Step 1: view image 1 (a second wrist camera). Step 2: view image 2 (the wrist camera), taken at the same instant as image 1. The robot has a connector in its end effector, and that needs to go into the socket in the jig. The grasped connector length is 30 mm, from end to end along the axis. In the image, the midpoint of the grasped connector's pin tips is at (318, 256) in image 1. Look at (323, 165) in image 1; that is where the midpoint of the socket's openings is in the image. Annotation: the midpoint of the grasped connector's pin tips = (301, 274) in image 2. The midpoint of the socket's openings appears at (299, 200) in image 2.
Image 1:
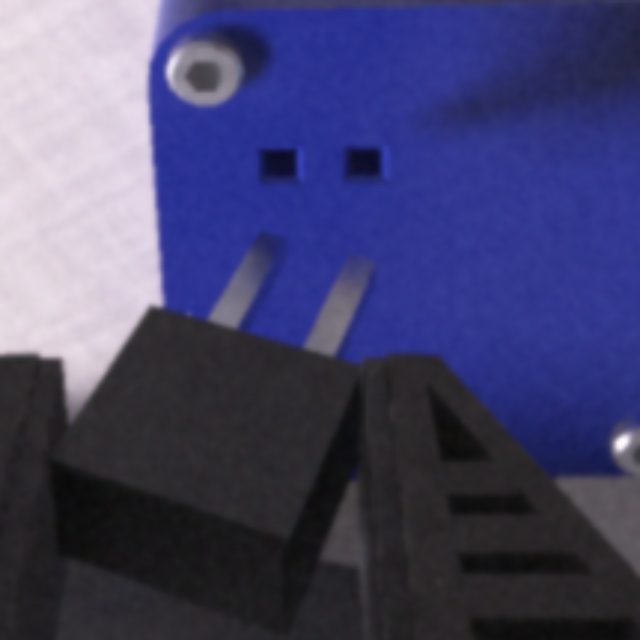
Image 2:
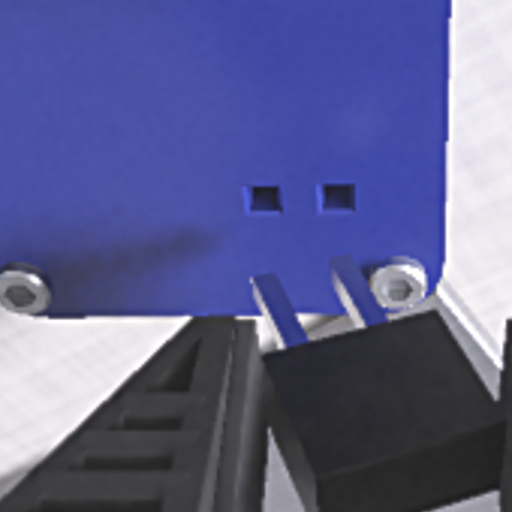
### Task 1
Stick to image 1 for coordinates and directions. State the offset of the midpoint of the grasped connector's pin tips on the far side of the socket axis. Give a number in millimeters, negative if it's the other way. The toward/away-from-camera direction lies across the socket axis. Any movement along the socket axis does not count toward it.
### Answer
0.1
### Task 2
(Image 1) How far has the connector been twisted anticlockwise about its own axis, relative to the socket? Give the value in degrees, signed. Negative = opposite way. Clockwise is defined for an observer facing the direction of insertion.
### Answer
-1
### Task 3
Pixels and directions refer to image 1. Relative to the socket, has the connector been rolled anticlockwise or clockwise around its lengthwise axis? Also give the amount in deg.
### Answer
1° clockwise
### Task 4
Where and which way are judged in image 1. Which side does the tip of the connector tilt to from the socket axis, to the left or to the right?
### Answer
right
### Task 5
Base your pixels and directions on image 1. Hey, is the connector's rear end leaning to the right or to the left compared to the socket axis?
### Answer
left
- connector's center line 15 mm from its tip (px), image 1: (251, 385)
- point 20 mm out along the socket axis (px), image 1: (331, 319)
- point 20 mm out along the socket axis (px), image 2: (289, 325)
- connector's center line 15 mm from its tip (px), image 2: (353, 370)
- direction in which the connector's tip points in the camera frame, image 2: [-0.36, -0.66, 0.66]
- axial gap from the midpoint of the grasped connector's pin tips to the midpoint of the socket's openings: 12.5 mm
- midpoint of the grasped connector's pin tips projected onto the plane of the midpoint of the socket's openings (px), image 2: (307, 199)
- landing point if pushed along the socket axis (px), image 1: (314, 166)
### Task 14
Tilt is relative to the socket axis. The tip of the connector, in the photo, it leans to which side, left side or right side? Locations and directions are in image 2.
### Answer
left
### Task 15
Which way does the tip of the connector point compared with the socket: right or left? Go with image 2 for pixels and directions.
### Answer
Left
